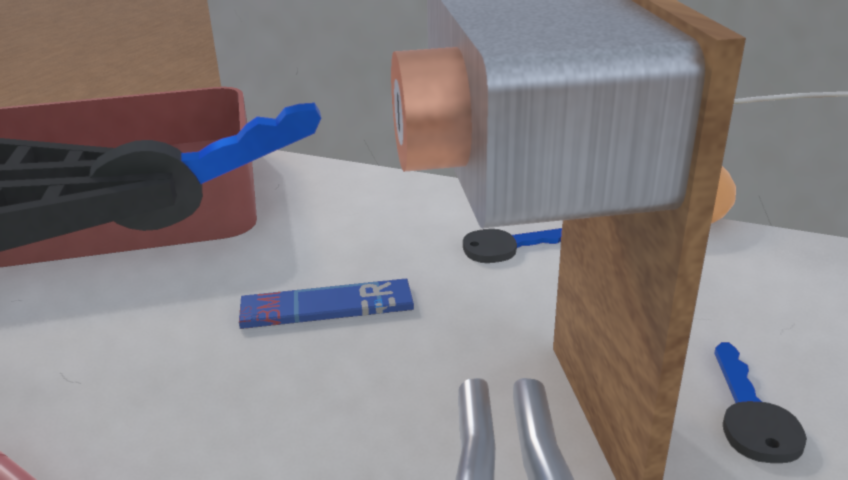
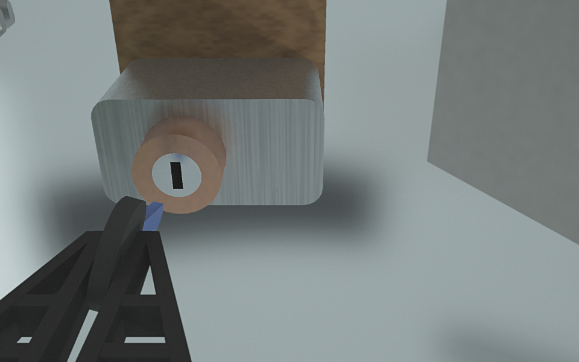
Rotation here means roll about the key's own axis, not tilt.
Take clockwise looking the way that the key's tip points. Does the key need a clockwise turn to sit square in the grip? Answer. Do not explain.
no
